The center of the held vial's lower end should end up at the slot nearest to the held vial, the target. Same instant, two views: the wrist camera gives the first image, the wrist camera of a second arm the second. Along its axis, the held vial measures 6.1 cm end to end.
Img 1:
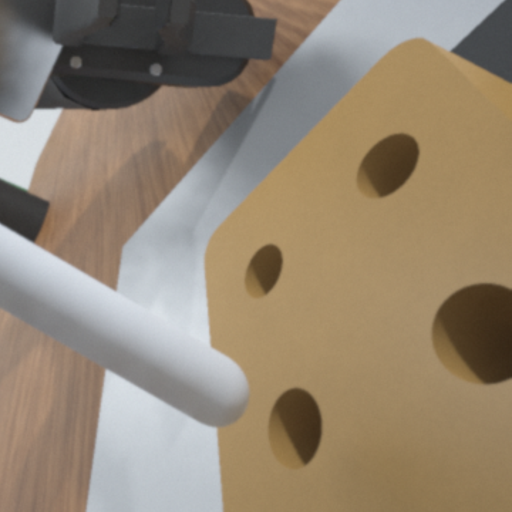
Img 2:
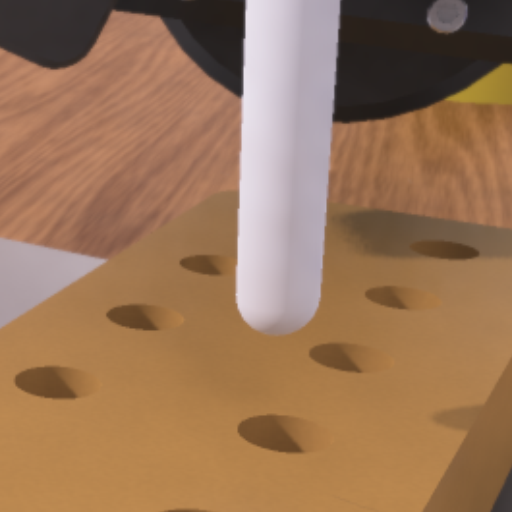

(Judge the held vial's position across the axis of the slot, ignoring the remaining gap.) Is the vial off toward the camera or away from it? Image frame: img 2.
away
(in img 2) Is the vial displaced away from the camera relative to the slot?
Yes
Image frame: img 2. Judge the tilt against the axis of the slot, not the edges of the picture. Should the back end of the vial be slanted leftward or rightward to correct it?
It should be slanted rightward.
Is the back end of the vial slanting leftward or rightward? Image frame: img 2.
It slants leftward.
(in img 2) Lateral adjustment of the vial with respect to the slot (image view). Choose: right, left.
Right
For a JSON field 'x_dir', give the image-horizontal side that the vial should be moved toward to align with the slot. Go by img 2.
right
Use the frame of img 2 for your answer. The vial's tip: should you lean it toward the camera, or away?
toward
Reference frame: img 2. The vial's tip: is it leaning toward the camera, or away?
away
